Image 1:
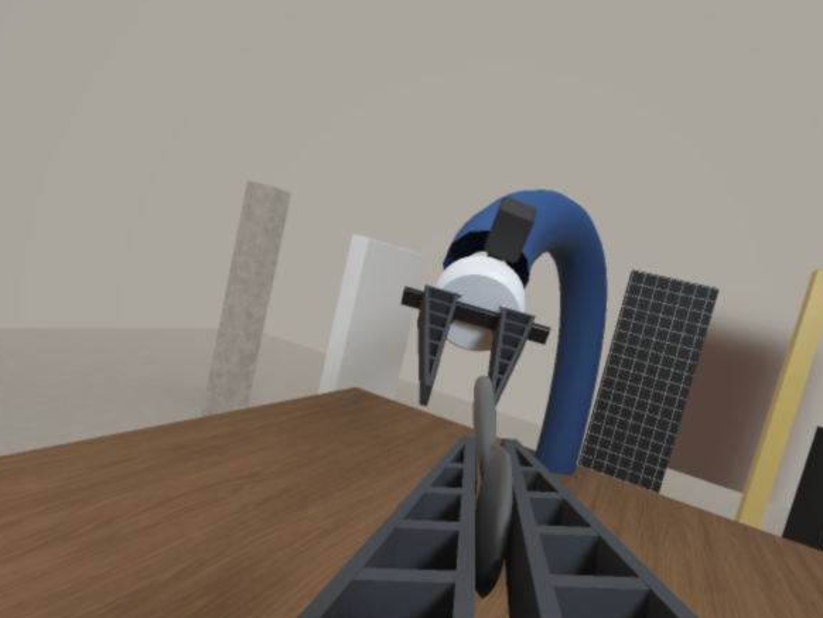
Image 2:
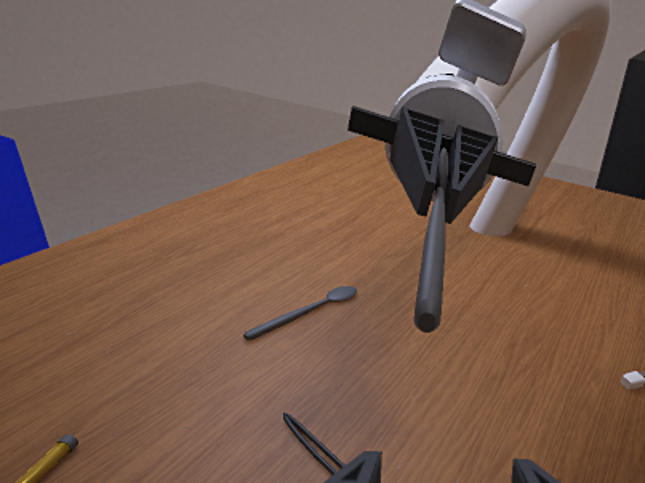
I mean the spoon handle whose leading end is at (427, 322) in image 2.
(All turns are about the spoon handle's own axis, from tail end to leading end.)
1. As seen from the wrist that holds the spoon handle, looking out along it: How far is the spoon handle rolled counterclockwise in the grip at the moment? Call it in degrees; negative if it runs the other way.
-9.9

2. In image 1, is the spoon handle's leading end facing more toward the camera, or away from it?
Away

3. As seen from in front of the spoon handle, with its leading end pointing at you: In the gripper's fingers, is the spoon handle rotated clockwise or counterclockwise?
Counterclockwise

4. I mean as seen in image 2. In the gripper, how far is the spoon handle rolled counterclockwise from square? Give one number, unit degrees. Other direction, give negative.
9.9
